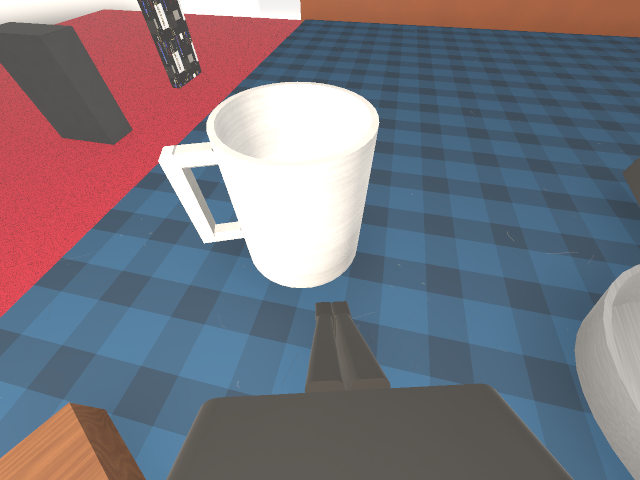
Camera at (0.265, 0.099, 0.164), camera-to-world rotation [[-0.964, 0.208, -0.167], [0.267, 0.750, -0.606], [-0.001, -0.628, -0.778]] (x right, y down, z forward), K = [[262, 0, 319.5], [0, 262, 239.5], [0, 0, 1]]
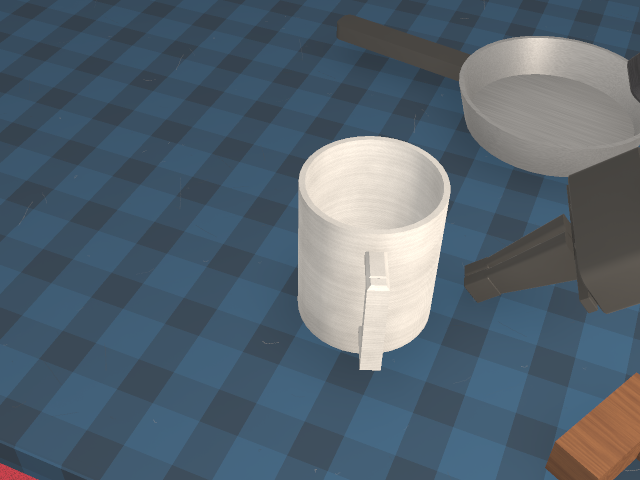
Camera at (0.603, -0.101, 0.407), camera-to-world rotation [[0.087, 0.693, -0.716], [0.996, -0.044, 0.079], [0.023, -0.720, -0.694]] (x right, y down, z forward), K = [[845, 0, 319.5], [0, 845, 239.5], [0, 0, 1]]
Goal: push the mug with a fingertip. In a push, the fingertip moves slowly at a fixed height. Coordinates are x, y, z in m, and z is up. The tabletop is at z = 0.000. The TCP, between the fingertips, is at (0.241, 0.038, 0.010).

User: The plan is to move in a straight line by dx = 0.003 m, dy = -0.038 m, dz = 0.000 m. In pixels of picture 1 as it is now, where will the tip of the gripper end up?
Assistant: (311, 265)

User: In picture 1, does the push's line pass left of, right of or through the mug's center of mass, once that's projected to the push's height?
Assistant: Through it

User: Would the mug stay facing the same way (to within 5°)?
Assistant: Yes
